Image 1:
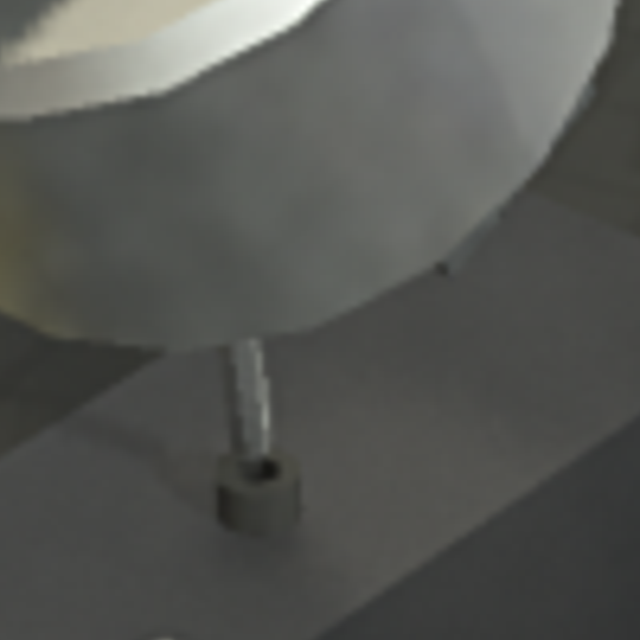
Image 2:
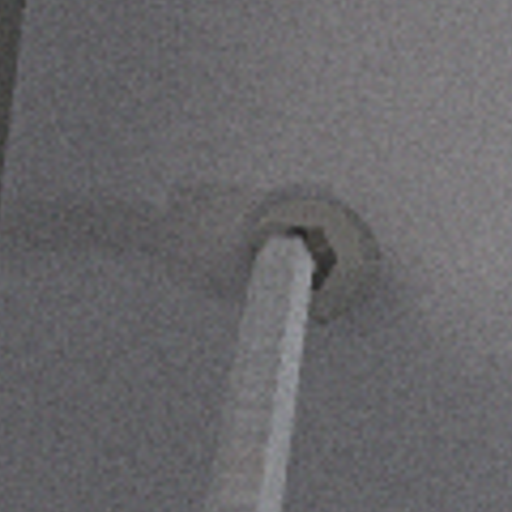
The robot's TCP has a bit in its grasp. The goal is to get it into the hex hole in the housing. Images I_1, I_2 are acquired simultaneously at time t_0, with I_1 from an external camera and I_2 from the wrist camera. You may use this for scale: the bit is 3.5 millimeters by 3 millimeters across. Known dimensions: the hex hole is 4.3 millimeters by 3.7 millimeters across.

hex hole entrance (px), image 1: (257, 469)
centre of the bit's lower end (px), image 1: (251, 444)
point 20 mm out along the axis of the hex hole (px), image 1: (252, 268)
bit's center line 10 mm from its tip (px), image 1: (243, 382)
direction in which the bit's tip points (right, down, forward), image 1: [0.13, 0.54, 0.83]
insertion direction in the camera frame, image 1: [0.07, 0.85, 0.53]
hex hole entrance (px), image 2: (303, 258)
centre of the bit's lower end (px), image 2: (284, 259)
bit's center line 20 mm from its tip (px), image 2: (261, 394)
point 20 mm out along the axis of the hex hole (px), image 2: (195, 242)
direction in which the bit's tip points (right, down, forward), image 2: [0.01, -0.18, 0.98]
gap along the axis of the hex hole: 2.5 mm
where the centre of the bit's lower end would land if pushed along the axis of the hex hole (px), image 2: (296, 261)
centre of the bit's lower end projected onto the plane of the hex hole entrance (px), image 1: (251, 469)
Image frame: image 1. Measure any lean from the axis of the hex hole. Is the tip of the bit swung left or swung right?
It's swung right.
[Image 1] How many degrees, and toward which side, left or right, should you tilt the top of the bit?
2.8 degrees, right
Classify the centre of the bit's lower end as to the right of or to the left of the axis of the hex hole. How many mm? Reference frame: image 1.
0.5 mm left
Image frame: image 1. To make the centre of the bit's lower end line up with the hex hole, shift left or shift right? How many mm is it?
0.5 mm right
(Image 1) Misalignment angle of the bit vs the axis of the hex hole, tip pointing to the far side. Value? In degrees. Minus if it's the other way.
25.3
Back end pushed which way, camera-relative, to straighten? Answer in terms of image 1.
Away from the camera.
